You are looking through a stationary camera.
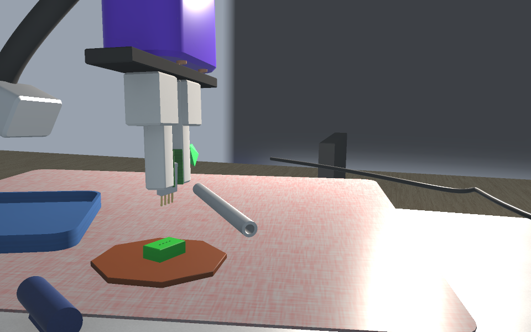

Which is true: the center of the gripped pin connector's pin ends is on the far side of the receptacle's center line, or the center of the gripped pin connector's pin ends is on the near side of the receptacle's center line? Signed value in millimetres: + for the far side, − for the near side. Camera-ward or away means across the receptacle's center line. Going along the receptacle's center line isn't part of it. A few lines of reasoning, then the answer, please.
Tip at (166, 204), receptacle at (164, 242)
Gap along the axis ≈ 22.8 mm
Pushed straight in, it lands at (167, 245)
Its miss has a component of 3.1 px to the near side
Scale that way ≈ 0.57 px/mm
Offset = 3.1 / 0.57 = 5.4 mm
Answer: -5.4
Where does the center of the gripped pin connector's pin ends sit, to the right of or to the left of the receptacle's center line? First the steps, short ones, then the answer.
Tip at (166, 204), receptacle at (164, 242)
Gap along the axis ≈ 22.8 mm
Pushed straight in, it lands at (167, 245)
Its miss has a component of 3.0 px right
Scale that way ≈ 1.88 px/mm
Offset = 3.0 / 1.88 = 1.6 mm
Answer: Right
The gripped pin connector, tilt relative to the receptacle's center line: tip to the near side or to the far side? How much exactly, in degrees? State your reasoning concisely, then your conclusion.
If it were straight, the gripped pin connector would be seen about 77° from end-on
It's seen about 69° from end-on
Its tail end leans 77 - 69 = 8° to the near side, so its tip points to the far side
Answer: 8° to the far side
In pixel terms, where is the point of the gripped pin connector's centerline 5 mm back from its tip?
(167, 195)
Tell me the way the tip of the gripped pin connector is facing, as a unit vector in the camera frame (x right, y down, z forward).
[-0.07, 0.96, 0.28]
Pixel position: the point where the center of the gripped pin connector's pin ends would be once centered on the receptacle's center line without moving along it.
(163, 202)
